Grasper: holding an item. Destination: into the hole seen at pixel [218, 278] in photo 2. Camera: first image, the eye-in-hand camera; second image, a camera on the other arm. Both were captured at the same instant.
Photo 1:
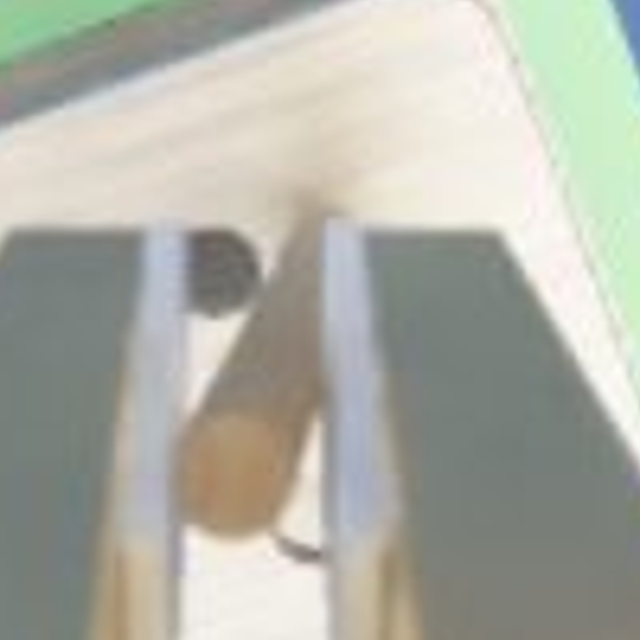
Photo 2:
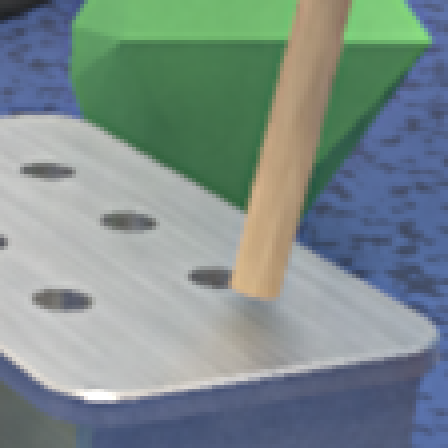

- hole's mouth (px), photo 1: [213, 272]
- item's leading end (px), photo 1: [327, 248]
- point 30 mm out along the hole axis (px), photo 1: [179, 434]
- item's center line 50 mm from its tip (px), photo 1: [259, 409]
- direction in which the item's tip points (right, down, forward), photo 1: [0.07, -0.06, 1.00]
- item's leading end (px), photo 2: [255, 290]
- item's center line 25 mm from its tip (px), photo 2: [313, 49]
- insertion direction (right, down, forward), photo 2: [-0.02, 0.90, 0.43]
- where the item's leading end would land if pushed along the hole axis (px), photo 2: [253, 304]
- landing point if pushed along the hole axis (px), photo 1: [327, 241]

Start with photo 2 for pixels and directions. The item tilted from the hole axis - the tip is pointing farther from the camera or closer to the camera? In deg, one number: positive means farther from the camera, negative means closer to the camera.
-4

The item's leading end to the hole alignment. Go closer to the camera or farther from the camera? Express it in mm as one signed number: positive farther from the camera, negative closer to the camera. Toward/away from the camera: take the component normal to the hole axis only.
7

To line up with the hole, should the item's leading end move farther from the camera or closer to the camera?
farther

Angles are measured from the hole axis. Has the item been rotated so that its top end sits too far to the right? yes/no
yes

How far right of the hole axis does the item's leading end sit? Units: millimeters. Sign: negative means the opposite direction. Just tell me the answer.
4

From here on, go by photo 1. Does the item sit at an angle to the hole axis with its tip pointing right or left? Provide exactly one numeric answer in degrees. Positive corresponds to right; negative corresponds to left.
4

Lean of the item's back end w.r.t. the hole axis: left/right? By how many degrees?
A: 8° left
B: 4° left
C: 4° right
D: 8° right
B

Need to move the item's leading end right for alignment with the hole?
no

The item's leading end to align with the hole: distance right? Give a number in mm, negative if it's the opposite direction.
-7
